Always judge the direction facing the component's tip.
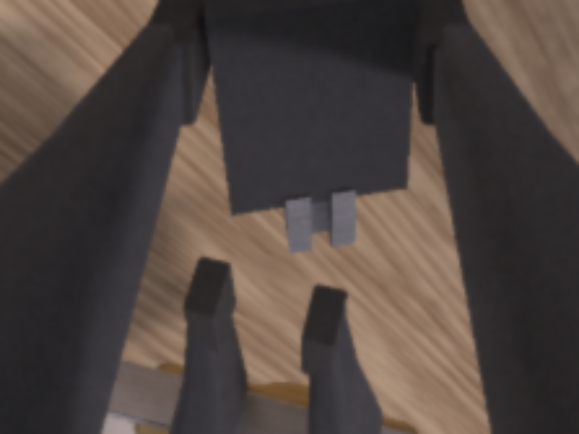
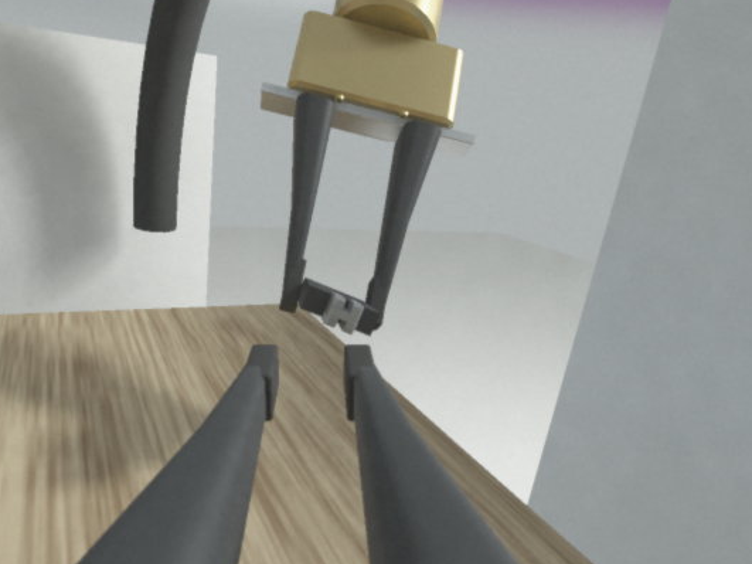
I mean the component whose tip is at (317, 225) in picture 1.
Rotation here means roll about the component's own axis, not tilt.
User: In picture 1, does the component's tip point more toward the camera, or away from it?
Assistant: away

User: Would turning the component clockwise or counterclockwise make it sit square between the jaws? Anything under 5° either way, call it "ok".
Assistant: counterclockwise

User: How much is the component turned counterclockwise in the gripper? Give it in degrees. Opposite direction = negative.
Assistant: -10
